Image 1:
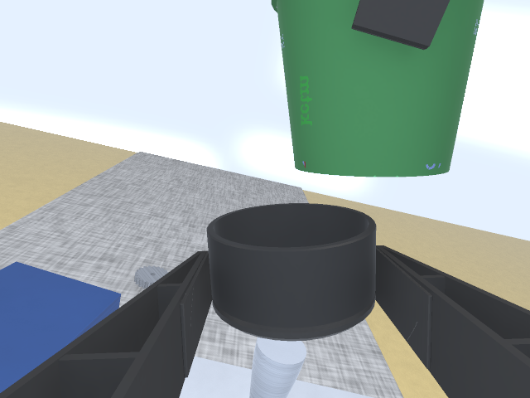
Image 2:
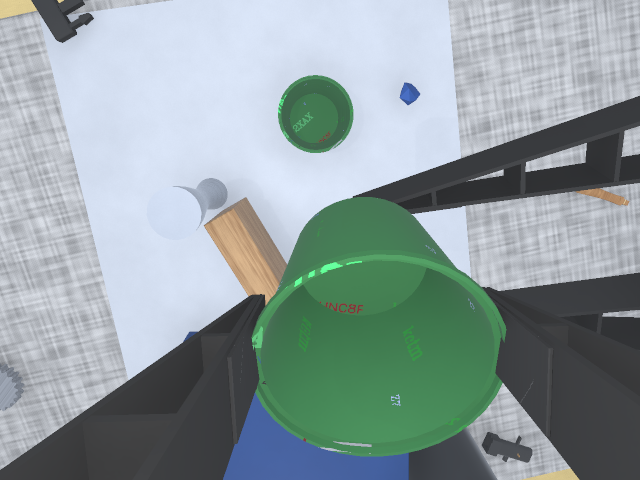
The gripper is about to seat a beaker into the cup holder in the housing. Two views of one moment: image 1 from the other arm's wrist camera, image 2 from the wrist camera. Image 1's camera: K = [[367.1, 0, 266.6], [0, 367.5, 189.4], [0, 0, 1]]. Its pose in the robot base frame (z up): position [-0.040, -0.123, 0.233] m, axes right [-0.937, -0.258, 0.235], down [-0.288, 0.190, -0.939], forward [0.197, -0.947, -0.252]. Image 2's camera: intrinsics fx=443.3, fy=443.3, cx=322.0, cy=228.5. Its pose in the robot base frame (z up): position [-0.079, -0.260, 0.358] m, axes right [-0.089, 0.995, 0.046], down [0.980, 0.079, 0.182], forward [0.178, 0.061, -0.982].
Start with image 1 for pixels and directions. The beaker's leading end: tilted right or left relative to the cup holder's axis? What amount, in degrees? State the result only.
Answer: 2° left
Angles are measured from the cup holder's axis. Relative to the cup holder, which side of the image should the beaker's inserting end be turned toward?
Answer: Right
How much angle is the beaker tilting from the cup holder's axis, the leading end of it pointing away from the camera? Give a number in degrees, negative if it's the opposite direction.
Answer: -2
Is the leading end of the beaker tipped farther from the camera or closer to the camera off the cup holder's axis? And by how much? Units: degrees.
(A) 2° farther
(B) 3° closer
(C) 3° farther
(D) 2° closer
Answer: D
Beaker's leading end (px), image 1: (368,167)
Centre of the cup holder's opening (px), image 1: (289,221)
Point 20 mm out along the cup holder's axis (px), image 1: (287,157)
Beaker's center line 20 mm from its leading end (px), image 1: (370,100)
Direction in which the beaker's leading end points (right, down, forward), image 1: [0.01, 0.99, 0.16]
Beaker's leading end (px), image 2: (361,260)
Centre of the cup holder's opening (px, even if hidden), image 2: (364,292)
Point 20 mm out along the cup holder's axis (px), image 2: (370,326)
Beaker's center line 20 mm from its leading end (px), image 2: (366,294)
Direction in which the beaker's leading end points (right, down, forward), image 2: [0.01, -0.43, 0.90]
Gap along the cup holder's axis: 0.0159 m
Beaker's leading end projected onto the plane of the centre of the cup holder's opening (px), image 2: (357,237)
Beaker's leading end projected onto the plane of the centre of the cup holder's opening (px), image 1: (367,218)
